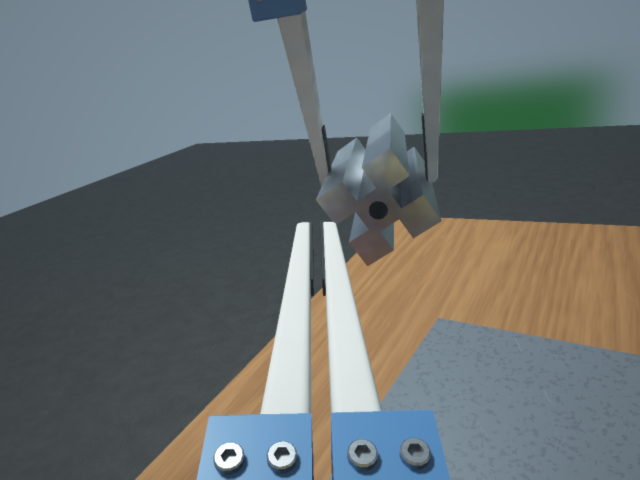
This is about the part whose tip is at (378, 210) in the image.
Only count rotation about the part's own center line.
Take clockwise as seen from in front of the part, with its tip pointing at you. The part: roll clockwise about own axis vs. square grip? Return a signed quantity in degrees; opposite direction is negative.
-29
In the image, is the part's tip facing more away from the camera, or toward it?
Toward
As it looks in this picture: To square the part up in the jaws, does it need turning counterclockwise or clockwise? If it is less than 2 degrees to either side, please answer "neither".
Clockwise
